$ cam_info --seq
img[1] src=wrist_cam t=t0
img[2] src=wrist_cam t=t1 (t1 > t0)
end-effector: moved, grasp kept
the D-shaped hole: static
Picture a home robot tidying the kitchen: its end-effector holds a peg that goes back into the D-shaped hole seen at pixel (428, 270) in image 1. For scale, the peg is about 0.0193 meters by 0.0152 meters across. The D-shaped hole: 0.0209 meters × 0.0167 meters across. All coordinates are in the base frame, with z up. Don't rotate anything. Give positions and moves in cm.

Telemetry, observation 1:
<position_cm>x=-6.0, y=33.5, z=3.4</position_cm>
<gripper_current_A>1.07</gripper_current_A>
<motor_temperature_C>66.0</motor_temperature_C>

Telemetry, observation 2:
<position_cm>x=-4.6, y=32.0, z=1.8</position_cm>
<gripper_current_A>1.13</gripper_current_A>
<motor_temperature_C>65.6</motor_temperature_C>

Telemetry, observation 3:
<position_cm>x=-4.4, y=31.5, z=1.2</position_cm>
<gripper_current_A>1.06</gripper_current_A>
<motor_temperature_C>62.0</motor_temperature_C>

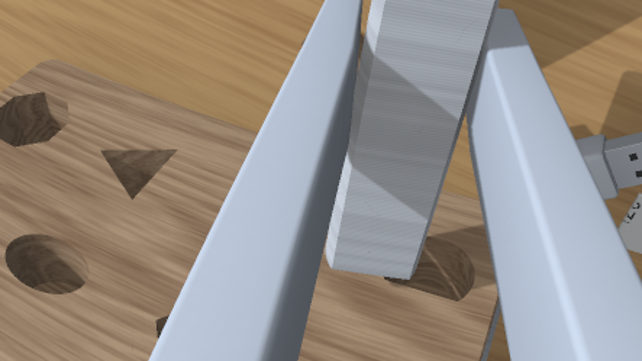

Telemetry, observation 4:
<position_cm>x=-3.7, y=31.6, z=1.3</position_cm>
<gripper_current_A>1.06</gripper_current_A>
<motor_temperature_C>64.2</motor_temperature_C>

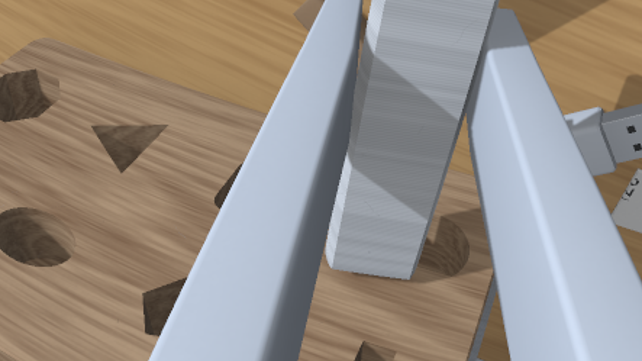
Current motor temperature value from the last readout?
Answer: 64.2 C
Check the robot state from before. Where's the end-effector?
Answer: x=-3.7, y=31.6, z=1.3
